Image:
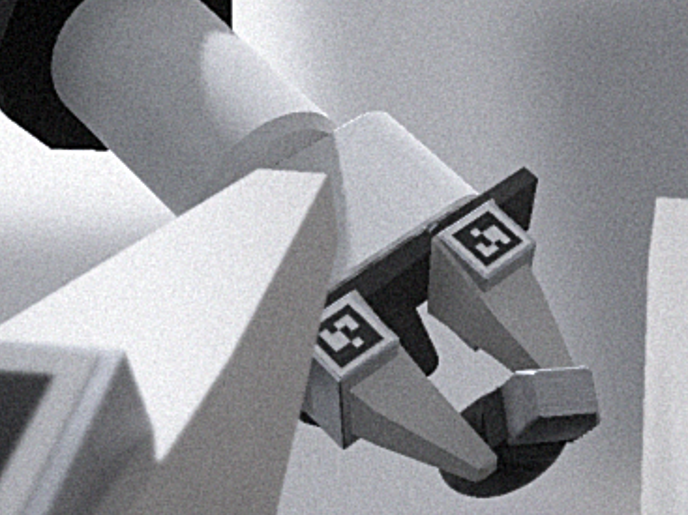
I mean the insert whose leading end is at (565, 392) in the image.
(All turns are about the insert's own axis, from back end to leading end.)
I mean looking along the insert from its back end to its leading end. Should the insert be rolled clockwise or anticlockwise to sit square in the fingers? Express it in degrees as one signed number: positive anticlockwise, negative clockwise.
-32

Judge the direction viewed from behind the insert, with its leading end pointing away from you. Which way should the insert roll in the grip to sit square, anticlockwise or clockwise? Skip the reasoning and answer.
Clockwise

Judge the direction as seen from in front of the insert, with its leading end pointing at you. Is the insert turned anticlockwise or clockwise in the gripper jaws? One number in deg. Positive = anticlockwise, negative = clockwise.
-32
